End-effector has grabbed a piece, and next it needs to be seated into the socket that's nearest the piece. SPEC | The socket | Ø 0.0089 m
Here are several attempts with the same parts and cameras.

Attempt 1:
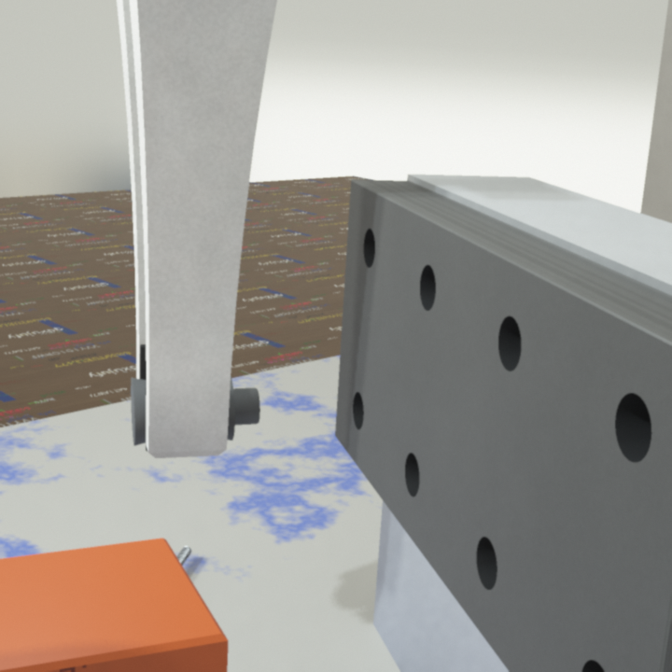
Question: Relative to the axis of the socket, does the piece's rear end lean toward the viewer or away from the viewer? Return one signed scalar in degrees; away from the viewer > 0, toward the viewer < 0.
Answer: 2.6
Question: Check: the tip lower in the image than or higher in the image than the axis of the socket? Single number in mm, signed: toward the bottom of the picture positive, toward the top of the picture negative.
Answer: -1.9
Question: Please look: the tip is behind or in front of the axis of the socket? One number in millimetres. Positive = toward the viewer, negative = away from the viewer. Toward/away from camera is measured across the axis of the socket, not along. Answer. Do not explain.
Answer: -5.7
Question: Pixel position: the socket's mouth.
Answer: (358, 410)
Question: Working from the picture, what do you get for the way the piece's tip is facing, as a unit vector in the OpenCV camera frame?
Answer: [0.97, -0.03, 0.22]
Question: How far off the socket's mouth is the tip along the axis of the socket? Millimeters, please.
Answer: 22.9 mm

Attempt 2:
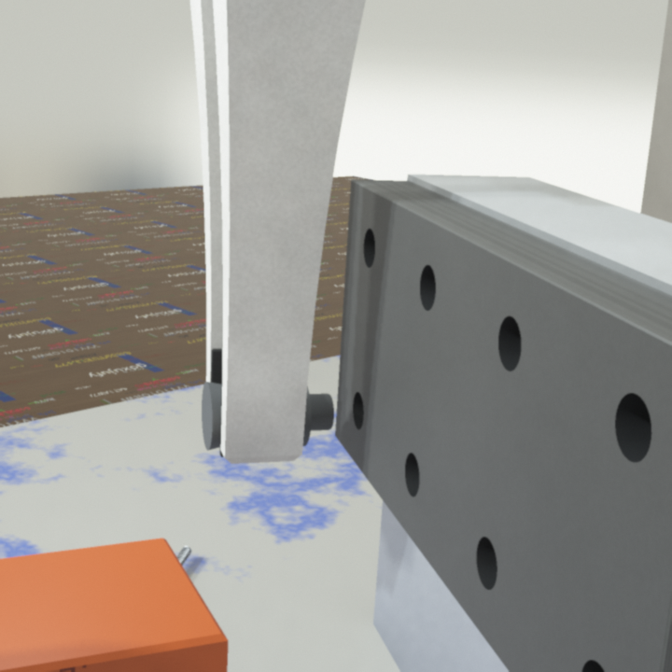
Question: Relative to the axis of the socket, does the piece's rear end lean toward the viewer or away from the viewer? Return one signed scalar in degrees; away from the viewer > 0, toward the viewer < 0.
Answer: 0.0
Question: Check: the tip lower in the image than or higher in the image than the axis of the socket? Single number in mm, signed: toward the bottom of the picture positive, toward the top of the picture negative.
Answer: 0.0
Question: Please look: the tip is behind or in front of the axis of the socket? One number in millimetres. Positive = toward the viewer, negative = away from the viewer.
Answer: 0.0
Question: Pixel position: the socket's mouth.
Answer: (358, 410)
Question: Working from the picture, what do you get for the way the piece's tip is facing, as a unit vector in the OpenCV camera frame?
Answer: [0.96, -0.01, 0.27]
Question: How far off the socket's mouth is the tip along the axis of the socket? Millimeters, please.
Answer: 7.0 mm
